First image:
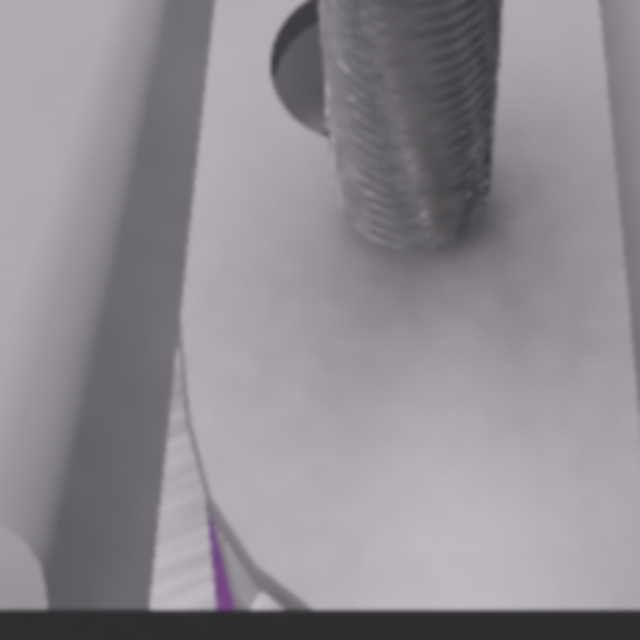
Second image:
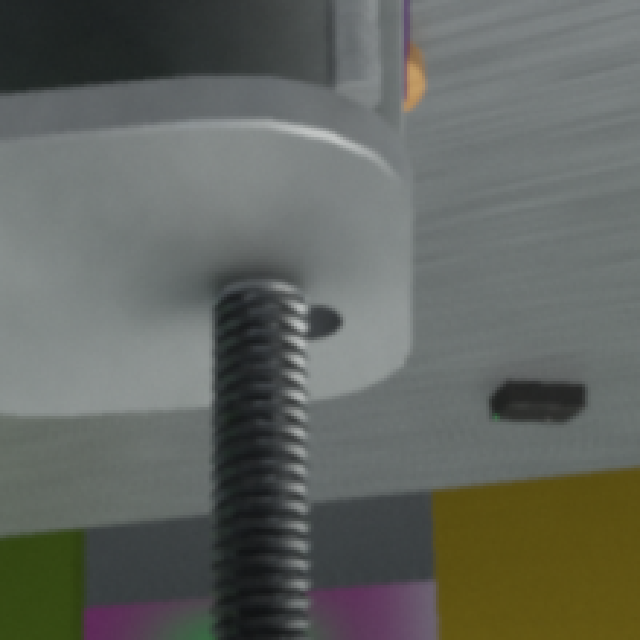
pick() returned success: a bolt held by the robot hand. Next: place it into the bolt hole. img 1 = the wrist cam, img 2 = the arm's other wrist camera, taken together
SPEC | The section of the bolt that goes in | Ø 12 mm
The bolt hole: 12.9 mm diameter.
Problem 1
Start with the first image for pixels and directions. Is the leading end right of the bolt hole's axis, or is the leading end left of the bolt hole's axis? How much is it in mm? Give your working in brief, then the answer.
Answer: Leading end at (412, 179), bolt hole at (354, 62)
Gap along the axis ≈ 1.2 mm
Pushed straight in, it lands at (412, 186)
Its miss has a component of 49.3 px right
Scale that way ≈ 13.33 px/mm
Offset = 49.3 / 13.33 = 3.7 mm
=> Right, 3.7 mm

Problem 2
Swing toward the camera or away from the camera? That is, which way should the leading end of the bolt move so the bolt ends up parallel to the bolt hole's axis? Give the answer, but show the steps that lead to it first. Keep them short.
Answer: Leading end at (412, 179)
30 mm back along its center line: (411, 17)
If it were straight, that would be at (403, 3)
The difference has a component of 13.5 px toward the camera
At about 13.93 px/mm, that's 13.5 / 13.93 = 1.0 mm
Its back end leans asin(1.0 / 30) = 2° that way, so its leading end points away from the camera
=> Toward

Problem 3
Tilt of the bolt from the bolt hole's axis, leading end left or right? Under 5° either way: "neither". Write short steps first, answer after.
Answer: Leading end at (412, 179)
30 mm back along its center line: (411, 17)
If it were straight, that would be at (403, 3)
The difference has a component of 6.9 px right
At about 15.38 px/mm, that's 6.9 / 15.38 = 0.4 mm
Its back end leans asin(0.4 / 30) = 1° that way, so its leading end points left
=> neither

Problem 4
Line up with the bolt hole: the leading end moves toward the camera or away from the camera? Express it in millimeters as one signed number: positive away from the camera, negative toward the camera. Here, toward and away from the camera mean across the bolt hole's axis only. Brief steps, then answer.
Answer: The first image: leading end at (412, 179), bolt hole at (354, 62)
The second image: leading end at (260, 300), bolt hole at (294, 323)
Let g be the gap along the axis, d the offset away from the first image's camera, and s the offset to the right in the first image
s ≈ 3.7 mm
In the first image it looks -9.0 mm out along the axis: 0.42 g + 0.91 d - 0.02 s = -9.0
In the second image it looks -2.9 mm out along the axis: 0.92 g + 0.4 d + 0.01 s = -2.9
Solving: g = 1.3 mm, d = -10.4 mm
=> 10.4

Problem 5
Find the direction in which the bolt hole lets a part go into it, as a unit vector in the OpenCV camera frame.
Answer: [0.02, 0.50, 0.87]

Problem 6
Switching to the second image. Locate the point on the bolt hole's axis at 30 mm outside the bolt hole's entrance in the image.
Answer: (299, 548)

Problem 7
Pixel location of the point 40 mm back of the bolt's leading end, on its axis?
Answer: (260, 625)

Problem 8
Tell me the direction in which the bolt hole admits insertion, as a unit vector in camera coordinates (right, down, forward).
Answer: [-0.02, -0.99, 0.17]

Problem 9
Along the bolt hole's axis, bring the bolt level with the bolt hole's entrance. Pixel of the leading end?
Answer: (260, 290)
